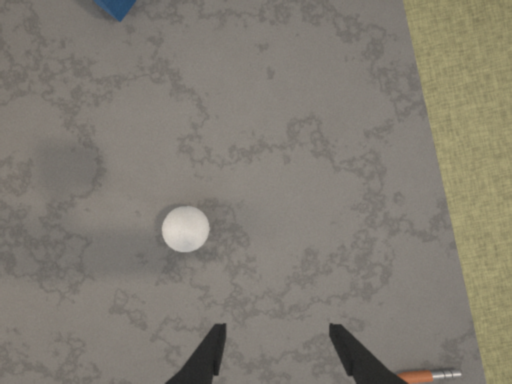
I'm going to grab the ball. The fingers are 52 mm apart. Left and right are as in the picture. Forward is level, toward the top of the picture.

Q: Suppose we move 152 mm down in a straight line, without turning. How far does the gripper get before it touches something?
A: About 143 mm
